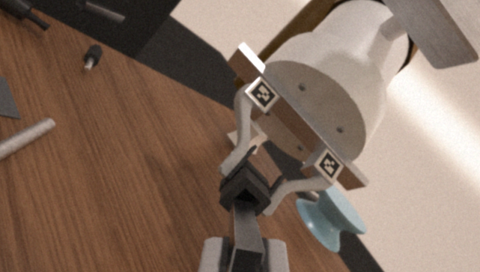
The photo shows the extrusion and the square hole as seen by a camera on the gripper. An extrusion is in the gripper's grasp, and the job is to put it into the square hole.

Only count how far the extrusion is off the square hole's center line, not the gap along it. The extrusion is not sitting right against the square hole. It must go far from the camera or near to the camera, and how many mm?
Near to the camera, by 3 mm.
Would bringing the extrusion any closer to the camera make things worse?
No
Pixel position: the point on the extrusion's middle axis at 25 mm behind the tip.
(242, 227)
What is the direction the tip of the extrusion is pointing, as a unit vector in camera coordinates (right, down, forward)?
[-0.07, -0.14, 0.99]
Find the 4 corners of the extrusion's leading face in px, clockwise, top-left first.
(232, 198), (252, 202), (248, 222), (228, 218)
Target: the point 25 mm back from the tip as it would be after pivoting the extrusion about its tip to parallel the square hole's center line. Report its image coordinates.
(240, 232)
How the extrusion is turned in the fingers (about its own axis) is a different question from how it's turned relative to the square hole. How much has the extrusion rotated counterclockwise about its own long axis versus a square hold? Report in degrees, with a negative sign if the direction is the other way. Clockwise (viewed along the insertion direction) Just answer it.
-10
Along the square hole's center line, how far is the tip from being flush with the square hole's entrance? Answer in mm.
5 mm
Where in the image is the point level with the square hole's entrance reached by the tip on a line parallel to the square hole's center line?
(240, 207)
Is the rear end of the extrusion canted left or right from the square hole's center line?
Right
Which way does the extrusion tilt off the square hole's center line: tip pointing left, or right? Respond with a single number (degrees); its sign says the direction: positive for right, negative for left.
-2
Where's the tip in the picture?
(240, 210)
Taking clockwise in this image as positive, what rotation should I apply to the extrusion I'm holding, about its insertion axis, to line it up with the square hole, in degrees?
+33°
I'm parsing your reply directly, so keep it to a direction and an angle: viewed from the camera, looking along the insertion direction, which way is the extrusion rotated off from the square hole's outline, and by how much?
counterclockwise 33°
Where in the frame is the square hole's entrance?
(245, 202)
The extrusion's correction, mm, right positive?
2 mm
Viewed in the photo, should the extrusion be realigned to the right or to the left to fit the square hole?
Right
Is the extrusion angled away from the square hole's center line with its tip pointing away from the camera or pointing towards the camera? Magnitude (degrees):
4 deg away
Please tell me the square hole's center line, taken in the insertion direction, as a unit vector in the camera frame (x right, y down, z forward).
[-0.04, -0.21, 0.98]
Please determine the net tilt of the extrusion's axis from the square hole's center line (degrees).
5
